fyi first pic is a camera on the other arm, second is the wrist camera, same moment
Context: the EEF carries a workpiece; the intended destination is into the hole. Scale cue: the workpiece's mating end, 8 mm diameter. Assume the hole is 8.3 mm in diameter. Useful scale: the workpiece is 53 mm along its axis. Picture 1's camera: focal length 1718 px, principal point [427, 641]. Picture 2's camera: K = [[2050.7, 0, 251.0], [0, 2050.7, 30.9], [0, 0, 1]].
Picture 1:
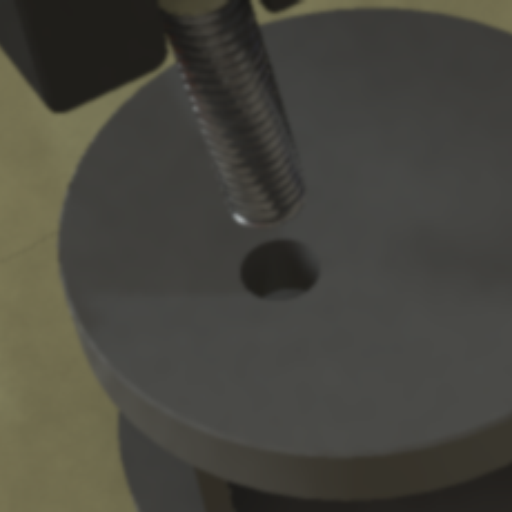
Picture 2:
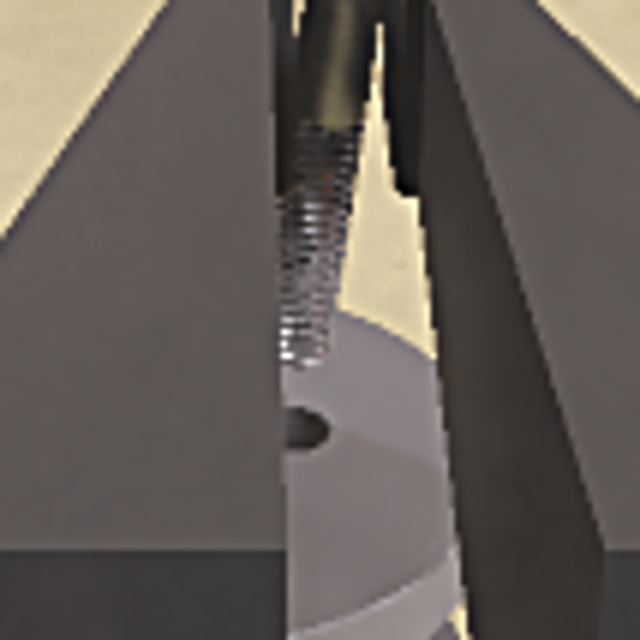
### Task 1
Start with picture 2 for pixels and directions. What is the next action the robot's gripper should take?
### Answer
Swing the workpiece's upper end 7° left, pivoting on its leading end. Then slide it straight in.
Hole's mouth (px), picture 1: [280, 269]
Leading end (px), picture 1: [268, 198]
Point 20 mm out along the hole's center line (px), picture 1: [255, 119]
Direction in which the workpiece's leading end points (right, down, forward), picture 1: [0.14, 0.43, 0.89]
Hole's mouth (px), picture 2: [291, 429]
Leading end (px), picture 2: [292, 346]
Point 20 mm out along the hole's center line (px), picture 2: [292, 262]
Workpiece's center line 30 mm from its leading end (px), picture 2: [331, 82]
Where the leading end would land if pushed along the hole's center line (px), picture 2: [291, 429]
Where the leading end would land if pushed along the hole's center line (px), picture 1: [280, 269]
